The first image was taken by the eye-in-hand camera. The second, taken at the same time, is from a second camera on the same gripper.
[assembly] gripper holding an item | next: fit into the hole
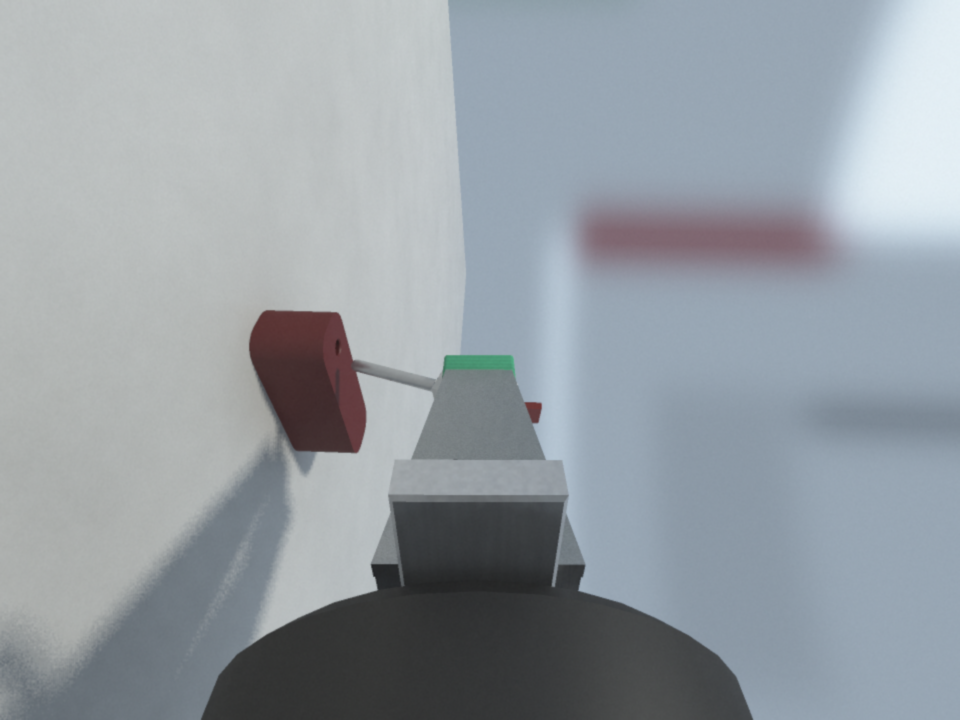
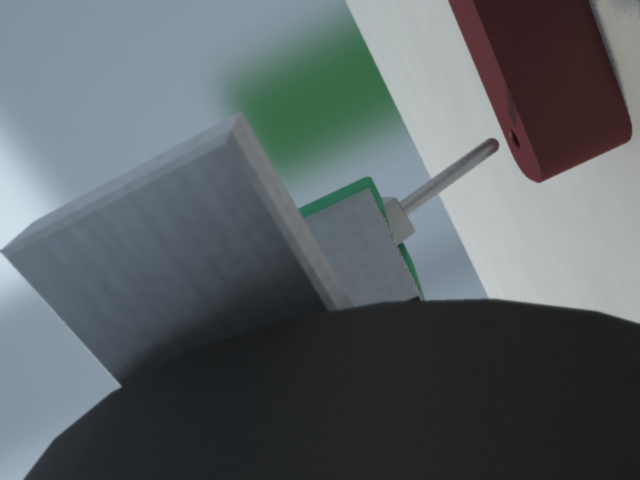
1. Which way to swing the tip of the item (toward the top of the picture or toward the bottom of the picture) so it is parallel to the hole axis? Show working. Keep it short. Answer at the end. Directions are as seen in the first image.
Tip at (352, 364)
30 mm back along its center line: (432, 385)
If it were straight, that would be at (443, 367)
The difference has a component of 17.5 px toward the bottom of the picture
At about 3.15 px/mm, that's 17.5 / 3.15 = 5.6 mm
Its back end leans asin(5.6 / 30) = 11° that way, so its tip points toward the top of the picture
So: Down
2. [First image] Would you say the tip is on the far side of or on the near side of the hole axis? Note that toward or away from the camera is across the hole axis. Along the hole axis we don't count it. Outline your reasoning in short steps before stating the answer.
The first image: tip at (352, 364), hole at (338, 347)
The second image: tip at (496, 141), hole at (514, 139)
Let g be the gap along the axis, d the offset away from the first image's camera, and s the offset downward in the first image
s ≈ 5.3 mm
In the first image it looks 4.6 mm out along the axis: 0.95 g + 0.31 d - 0.01 s = 4.6
In the second image it looks -1.4 mm across the axis (down is positive): -0.84 d - 0.54 s = -1.4
Solving: g = 5.5 mm, d = -1.7 mm
So: Near side
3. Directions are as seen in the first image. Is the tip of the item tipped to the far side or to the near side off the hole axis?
Far side
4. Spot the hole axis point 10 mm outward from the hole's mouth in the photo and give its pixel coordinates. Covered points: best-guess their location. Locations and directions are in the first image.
(368, 348)
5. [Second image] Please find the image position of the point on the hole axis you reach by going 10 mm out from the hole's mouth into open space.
(478, 156)
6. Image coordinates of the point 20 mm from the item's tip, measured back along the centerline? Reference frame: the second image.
(437, 184)
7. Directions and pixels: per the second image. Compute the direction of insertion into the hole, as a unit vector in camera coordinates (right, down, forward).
[0.89, -0.43, -0.16]
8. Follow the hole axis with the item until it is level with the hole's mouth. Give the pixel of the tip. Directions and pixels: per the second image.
(516, 132)
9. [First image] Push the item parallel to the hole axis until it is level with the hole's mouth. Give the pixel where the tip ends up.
(336, 363)
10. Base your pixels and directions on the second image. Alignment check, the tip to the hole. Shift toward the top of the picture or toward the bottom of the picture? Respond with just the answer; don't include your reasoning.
Down
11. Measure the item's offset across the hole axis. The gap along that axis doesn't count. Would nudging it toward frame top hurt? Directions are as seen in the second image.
Yes
